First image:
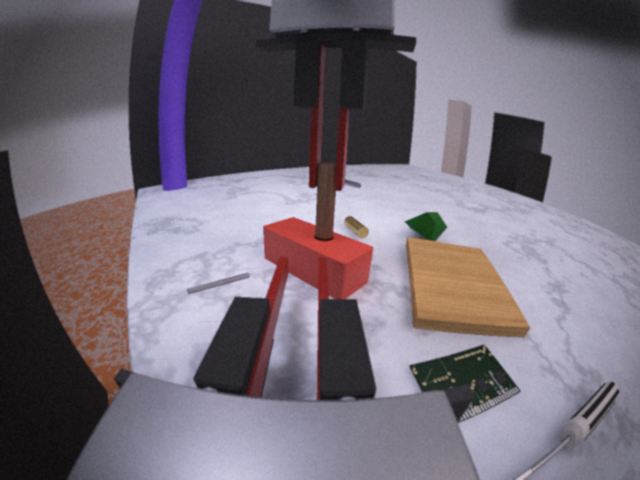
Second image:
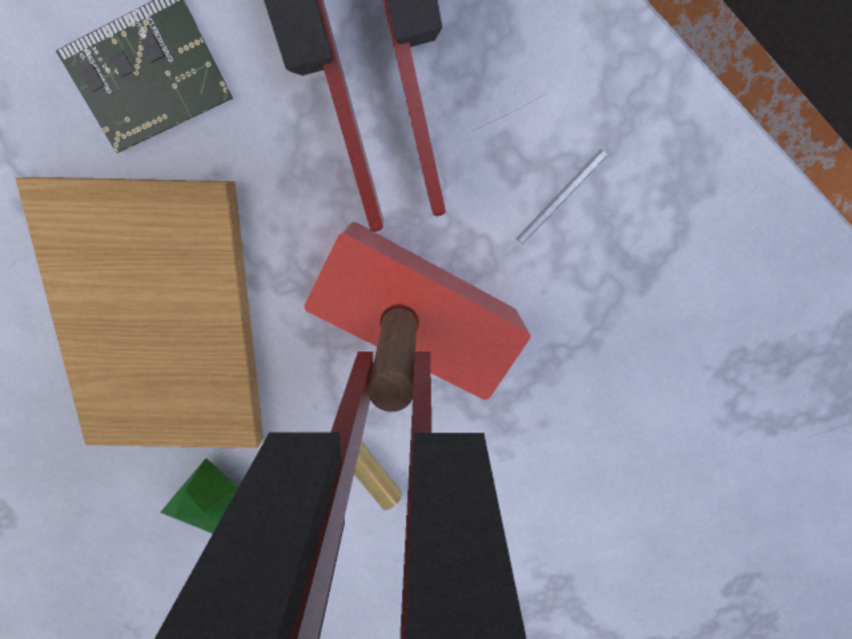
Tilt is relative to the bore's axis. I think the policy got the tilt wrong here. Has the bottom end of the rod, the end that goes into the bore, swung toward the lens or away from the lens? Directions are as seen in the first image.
toward

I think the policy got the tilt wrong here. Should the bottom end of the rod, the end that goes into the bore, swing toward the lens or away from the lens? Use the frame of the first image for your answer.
away

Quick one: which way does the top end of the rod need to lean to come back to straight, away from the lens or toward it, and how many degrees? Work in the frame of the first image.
Toward the lens, 2°
